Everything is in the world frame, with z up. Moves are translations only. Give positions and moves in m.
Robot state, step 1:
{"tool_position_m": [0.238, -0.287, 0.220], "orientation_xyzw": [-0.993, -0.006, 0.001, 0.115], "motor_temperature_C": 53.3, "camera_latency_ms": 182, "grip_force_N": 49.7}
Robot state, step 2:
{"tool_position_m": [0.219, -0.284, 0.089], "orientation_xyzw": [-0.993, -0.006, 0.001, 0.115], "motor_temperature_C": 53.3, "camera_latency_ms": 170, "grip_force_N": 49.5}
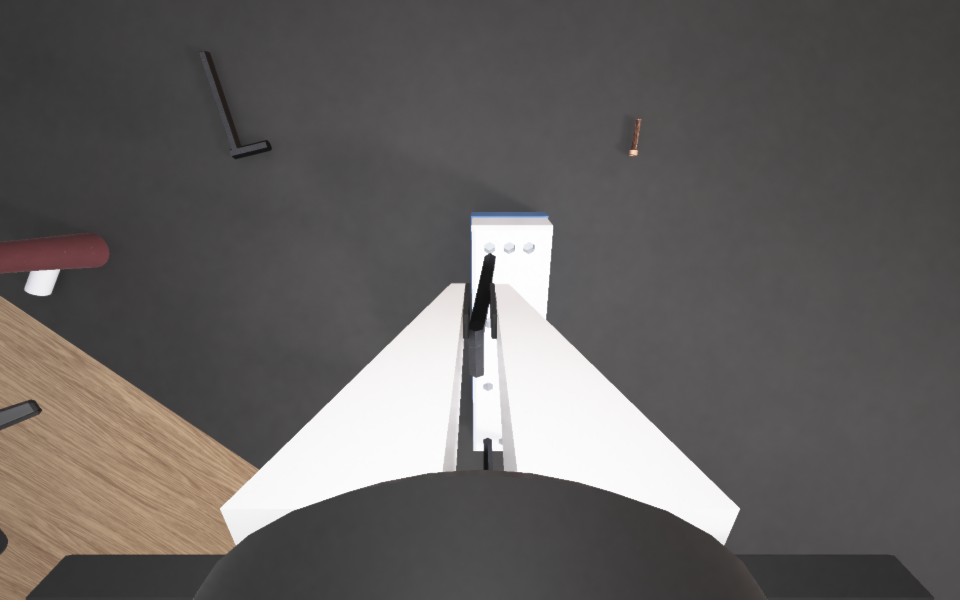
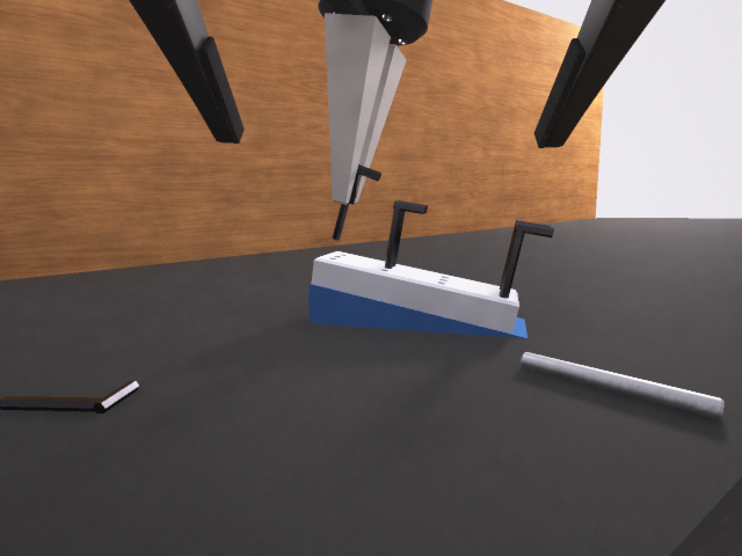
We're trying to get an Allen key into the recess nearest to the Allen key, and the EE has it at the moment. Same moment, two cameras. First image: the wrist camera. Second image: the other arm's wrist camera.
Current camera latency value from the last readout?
170 ms
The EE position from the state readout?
[0.219, -0.284, 0.089]
